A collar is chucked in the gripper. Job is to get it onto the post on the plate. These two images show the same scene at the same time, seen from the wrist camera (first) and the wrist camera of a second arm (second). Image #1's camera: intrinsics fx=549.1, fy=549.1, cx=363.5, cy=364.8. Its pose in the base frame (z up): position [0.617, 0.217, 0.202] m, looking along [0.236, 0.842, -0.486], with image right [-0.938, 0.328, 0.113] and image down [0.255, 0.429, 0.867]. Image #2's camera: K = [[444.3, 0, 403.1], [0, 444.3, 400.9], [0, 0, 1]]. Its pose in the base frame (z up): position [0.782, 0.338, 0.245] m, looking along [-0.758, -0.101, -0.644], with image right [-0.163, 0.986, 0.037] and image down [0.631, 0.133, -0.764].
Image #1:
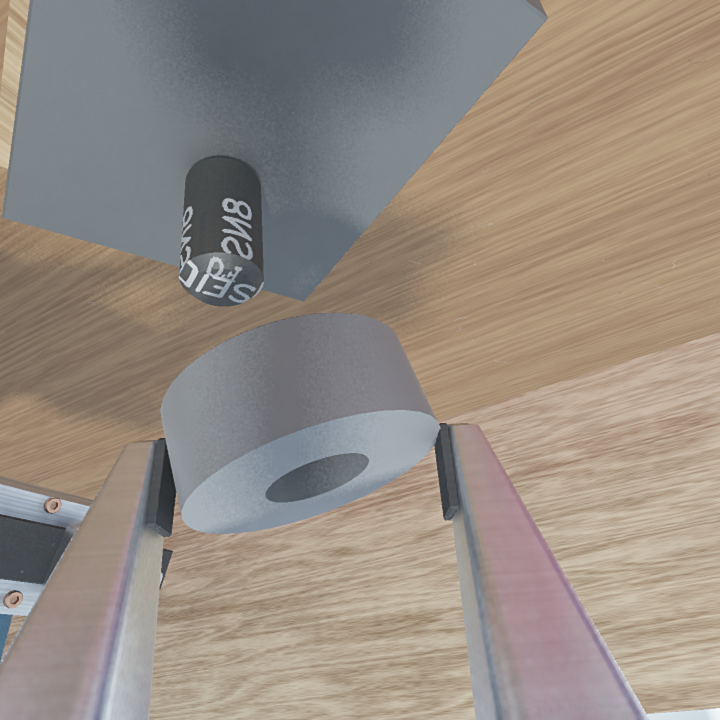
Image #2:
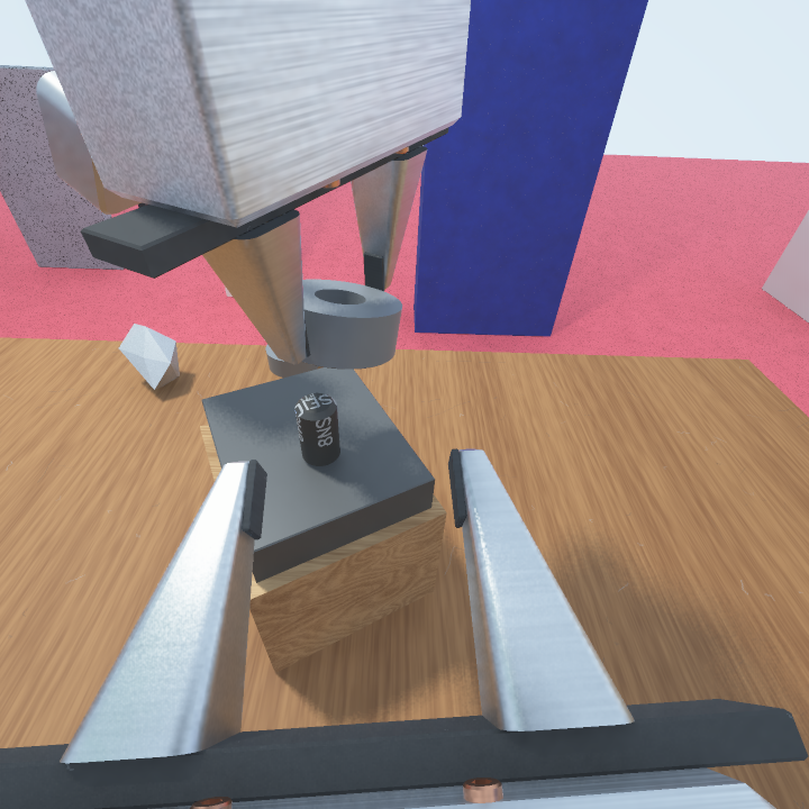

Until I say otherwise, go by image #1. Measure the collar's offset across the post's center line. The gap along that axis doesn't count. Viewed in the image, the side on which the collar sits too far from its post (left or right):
Right

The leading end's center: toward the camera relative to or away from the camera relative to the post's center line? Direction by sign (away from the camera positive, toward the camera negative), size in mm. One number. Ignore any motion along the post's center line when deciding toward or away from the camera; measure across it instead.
1.3

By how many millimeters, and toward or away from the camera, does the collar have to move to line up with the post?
1.3 mm toward the camera.
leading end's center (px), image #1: [287, 388]
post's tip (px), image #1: [222, 288]
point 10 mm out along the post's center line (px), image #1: [221, 333]
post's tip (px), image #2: [315, 402]
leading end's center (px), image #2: [336, 344]
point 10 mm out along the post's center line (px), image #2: [312, 381]
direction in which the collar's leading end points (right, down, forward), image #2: [-0.16, 0.87, 0.46]
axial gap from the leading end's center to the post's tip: 20.8 mm
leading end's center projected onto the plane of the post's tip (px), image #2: [339, 389]
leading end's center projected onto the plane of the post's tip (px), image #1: [282, 293]
